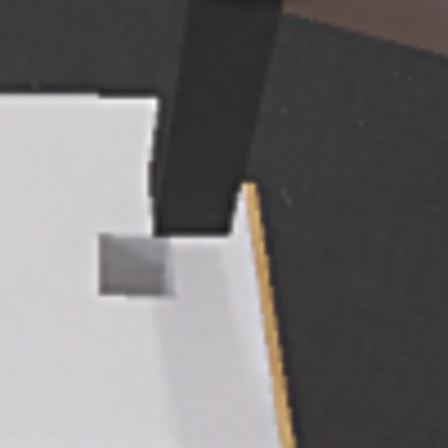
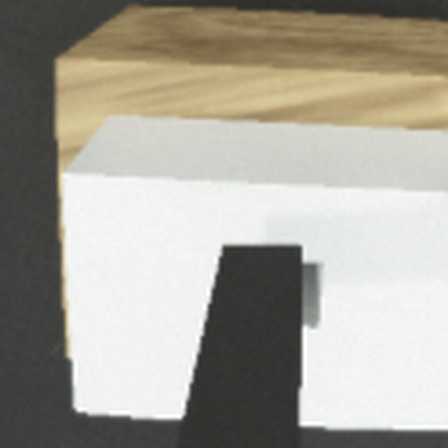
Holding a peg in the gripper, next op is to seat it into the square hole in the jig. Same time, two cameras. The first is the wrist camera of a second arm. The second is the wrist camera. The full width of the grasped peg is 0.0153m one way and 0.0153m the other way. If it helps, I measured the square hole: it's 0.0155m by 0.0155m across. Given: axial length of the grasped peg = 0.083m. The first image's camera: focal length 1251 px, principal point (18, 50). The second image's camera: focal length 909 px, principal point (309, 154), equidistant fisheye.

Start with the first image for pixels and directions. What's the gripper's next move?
Move the peg 8.6 mm to the left and 6.2 mm nearer to the camera. Then slide it straight in.

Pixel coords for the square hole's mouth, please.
(135, 265)

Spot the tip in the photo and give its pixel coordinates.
(187, 207)

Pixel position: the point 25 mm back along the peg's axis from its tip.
(202, 125)

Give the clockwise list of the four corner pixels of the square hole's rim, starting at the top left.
(97, 233), (170, 235), (176, 297), (99, 296)

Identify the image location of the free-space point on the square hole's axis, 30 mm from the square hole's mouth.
(148, 174)

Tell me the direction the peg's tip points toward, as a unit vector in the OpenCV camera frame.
[-0.01, 0.70, 0.71]

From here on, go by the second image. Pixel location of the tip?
(262, 280)

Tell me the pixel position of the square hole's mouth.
(284, 294)

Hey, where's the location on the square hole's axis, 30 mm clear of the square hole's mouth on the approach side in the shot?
(282, 365)

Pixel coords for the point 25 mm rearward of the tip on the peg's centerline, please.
(255, 341)

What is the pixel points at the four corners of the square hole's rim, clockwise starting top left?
(248, 259), (323, 262), (319, 328), (246, 324)

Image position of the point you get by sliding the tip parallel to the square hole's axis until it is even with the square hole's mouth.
(265, 252)

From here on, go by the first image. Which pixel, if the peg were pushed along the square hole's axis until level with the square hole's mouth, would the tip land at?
(180, 248)

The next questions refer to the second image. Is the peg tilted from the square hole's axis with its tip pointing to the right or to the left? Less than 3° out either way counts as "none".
none
